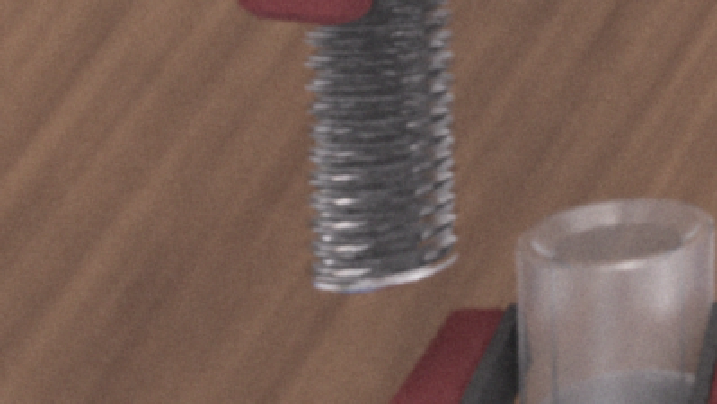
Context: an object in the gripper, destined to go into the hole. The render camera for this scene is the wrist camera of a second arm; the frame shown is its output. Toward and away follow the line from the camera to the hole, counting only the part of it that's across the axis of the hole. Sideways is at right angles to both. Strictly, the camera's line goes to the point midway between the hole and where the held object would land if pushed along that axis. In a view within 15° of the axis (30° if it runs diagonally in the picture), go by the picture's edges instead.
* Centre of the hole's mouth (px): [617, 228]
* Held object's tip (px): [385, 267]
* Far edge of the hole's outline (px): [611, 208]
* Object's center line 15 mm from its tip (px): [382, 93]
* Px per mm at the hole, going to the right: 10.5
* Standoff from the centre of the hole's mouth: 2 mm
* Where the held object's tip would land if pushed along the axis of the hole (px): [385, 288]

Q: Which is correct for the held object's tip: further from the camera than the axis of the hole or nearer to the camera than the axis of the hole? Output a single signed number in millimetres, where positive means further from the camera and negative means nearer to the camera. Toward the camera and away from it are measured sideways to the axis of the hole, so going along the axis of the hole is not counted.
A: -7

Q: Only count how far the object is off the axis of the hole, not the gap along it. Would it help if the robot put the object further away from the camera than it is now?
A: Yes

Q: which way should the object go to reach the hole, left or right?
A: right

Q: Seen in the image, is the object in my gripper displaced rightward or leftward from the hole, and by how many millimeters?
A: Leftward, 20 mm
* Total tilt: 2 degrees
